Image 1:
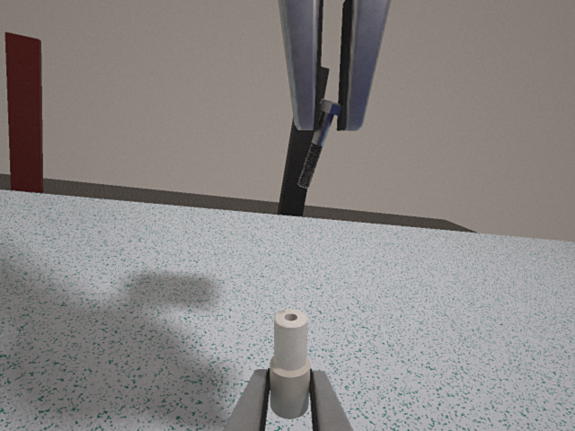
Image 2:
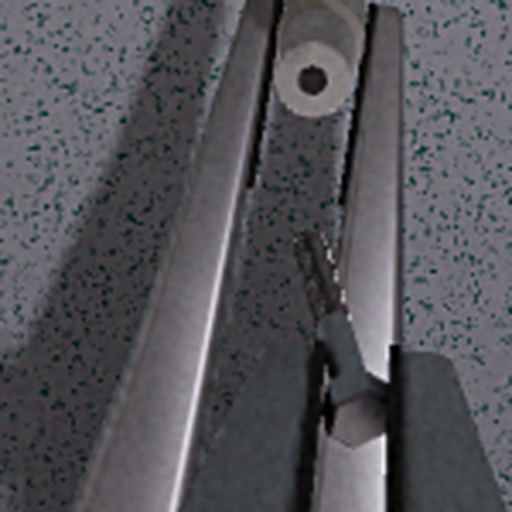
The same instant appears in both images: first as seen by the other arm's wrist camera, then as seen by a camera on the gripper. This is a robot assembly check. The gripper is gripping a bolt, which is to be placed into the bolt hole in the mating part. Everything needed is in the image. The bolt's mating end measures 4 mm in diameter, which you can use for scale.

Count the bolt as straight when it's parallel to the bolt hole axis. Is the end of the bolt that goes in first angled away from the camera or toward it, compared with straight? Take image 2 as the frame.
toward

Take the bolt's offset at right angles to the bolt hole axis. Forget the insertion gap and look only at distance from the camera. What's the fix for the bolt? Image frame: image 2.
Move it toward the camera.

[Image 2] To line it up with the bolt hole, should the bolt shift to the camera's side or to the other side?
the camera's side

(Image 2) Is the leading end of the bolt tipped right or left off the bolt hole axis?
Left

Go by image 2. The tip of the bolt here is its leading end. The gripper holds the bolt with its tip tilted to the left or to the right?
The tip is tilted to the left.
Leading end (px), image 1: [303, 185]
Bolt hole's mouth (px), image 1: [290, 317]
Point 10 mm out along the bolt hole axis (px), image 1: [291, 292]
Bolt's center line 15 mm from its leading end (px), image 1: [318, 141]
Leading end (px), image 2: [308, 241]
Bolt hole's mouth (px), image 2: [312, 80]
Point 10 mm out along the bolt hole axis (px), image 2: [307, 104]
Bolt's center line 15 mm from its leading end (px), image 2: [335, 333]
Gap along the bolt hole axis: 48.6 mm
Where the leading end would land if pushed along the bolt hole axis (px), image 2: [330, 92]
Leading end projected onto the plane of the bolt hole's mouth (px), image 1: [299, 319]

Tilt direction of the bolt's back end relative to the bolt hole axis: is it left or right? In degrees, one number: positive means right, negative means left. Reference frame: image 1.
17

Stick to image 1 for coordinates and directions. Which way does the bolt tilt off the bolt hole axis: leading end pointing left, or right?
Left
